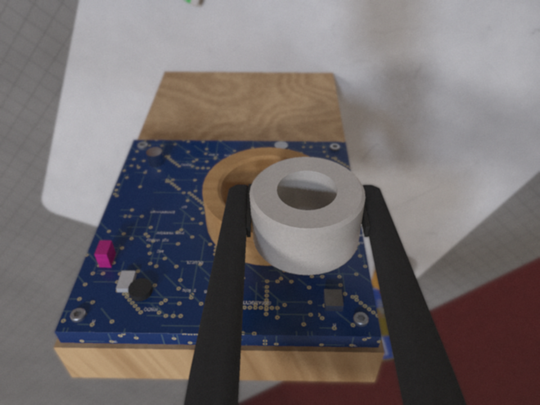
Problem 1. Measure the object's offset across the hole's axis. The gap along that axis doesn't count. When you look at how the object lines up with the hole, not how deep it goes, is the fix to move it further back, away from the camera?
Yes

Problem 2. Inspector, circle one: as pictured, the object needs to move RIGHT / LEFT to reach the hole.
Left

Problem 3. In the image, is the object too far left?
No

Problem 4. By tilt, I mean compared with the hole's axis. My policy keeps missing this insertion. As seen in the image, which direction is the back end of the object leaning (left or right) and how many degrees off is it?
Left, 1.7 degrees

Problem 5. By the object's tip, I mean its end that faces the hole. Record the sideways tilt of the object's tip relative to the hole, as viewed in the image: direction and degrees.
Right, 1.7°

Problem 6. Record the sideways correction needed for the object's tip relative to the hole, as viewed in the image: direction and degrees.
Left, 1.7°
